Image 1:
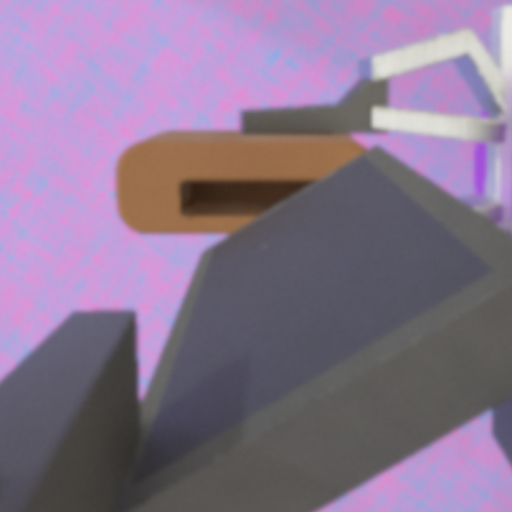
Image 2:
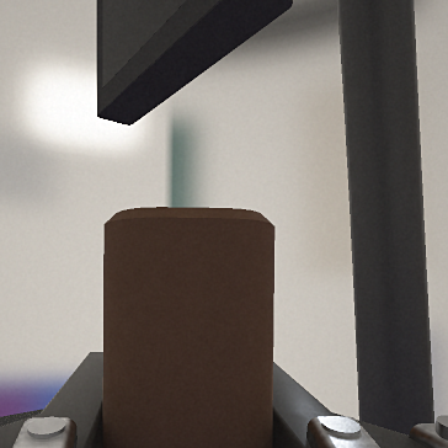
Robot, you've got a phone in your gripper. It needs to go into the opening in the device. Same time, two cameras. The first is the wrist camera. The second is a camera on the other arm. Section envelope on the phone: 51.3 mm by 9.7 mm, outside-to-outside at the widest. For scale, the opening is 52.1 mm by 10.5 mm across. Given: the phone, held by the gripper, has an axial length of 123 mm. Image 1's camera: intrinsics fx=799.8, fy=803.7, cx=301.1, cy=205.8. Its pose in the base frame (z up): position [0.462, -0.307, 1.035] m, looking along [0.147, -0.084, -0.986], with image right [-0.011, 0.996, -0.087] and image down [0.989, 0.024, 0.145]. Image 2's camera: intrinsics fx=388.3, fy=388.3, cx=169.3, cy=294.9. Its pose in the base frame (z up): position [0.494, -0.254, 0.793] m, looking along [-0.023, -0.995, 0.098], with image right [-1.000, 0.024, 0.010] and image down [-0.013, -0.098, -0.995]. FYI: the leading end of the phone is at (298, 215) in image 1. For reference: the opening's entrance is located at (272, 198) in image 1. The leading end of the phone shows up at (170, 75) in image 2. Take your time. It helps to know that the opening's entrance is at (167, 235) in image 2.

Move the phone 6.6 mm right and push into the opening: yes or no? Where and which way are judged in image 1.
No. That move goes the wrong way. Turn the phone 31.4° clockwise, as seen from its rear end. Move the phone 6.6 mm left. Then guide it straight in.
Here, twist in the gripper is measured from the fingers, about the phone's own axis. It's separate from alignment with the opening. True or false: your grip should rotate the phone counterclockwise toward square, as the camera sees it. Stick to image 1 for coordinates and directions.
False
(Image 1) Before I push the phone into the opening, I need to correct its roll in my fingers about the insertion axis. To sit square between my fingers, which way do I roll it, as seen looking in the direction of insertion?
Clockwise
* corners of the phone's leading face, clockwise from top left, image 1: (198, 253), (378, 142), (398, 177), (220, 285)
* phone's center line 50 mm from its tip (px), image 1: (306, 262)
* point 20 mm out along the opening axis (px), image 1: (271, 209)
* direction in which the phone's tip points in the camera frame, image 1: [-0.04, -0.16, 0.99]
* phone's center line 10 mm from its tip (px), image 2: (170, 22)
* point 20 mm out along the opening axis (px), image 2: (168, 139)
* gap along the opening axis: 29.8 mm
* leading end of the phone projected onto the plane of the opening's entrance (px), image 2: (169, 230)
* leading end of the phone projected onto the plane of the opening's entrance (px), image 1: (295, 197)
